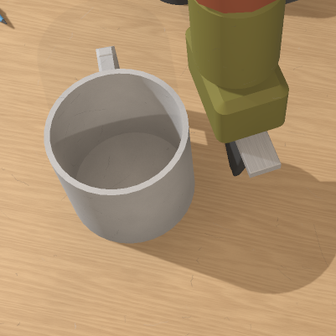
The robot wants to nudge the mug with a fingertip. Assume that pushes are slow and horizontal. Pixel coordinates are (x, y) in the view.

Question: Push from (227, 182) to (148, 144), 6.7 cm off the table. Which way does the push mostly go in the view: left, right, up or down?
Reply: left

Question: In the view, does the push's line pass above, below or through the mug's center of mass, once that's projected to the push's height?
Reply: Through it

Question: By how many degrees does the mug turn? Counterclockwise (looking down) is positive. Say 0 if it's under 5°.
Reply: 0
